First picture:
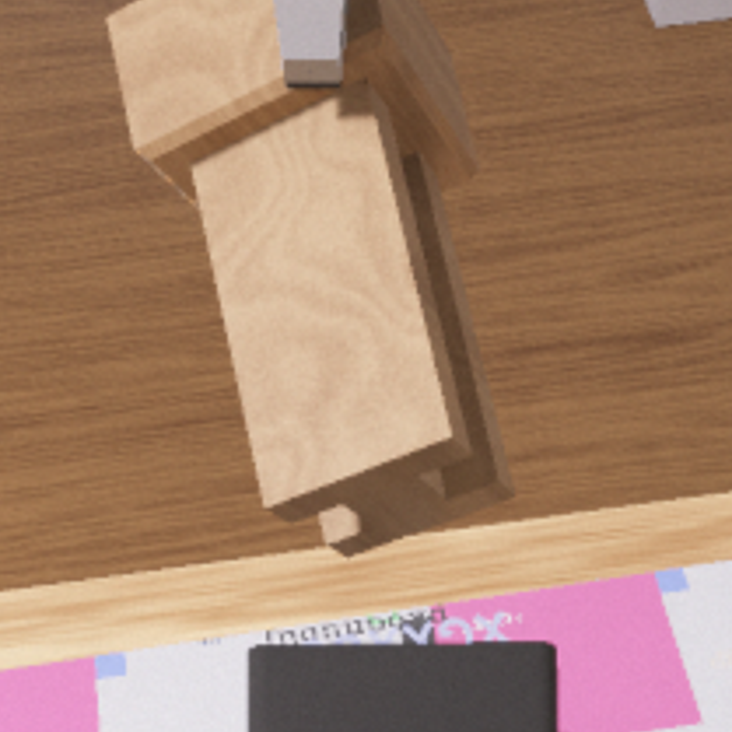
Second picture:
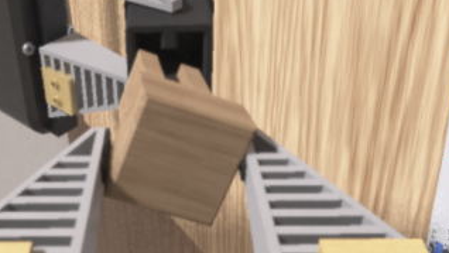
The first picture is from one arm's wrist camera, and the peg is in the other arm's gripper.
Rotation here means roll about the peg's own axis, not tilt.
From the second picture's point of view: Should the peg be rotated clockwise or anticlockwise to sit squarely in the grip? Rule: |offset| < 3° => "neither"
Anticlockwise

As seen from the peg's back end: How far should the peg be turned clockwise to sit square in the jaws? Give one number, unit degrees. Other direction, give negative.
-22

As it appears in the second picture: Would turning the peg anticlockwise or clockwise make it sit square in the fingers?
Anticlockwise

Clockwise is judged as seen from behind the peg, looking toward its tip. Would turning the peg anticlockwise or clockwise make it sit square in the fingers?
Anticlockwise
